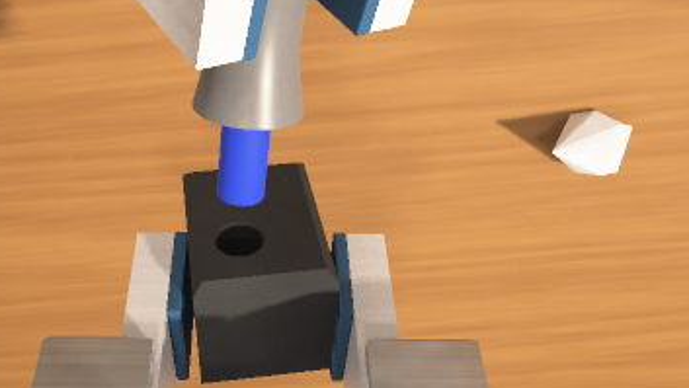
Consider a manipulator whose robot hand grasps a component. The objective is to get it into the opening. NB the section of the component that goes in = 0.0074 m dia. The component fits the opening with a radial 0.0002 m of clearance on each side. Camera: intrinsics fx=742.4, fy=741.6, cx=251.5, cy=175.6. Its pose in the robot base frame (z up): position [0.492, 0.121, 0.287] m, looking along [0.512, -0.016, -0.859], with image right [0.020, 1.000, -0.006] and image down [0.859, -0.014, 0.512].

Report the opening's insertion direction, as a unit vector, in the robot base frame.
[0.99, 0.00, -0.13]
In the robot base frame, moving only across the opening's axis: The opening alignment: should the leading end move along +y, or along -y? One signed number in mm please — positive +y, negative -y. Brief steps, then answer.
Move right ≈ -0.4 mm, along [-0.01, 1.00, -0.04]
Move farther from the camera ≈ 2.0 mm, along [-0.13, -0.04, -0.99]
y: -0.4 × 1.0 + 2.0 × -0.04 = -0.5 mm
Answer: -0.5
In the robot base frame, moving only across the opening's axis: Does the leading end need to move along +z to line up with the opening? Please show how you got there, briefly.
Move right ≈ -0.4 mm, along [-0.01, 1.00, -0.04]
Move farther from the camera ≈ 2.0 mm, along [-0.13, -0.04, -0.99]
z: -0.4 × -0.04 + 2.0 × -0.99 = -2.0 mm
Answer: no
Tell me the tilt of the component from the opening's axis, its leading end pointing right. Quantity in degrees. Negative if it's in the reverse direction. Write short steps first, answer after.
Leading end at (240, 195)
20 mm back along its center line: (251, 73)
If it were straight, that would be at (235, 84)
The difference has a component of 15.8 px right
At about 7.05 px/mm, that's 15.8 / 7.05 = 2.2 mm
Its tail end leans asin(2.2 / 20) = 6° that way, so its leading end points left
Answer: -6
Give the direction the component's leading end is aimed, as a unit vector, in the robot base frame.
[0.99, -0.10, 0.07]
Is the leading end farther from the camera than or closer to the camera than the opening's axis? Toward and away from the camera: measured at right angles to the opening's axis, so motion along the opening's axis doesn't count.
closer
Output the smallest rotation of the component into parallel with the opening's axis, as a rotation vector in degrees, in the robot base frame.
[1, 11, 6]
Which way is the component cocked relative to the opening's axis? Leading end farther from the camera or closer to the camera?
closer
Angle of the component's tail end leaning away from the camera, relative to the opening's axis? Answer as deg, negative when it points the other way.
+11
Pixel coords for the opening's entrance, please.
(239, 238)
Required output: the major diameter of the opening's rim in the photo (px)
46 px
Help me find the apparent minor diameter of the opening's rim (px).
31 px
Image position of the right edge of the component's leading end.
(263, 196)
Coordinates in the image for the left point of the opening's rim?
(216, 239)
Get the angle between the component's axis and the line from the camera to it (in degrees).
61°
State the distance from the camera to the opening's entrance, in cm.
12.5 cm
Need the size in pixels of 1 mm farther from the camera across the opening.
4.1
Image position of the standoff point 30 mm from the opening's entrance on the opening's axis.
(232, 84)
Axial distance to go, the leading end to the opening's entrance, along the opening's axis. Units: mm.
11.2 mm
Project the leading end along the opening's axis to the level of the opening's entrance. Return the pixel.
(242, 247)
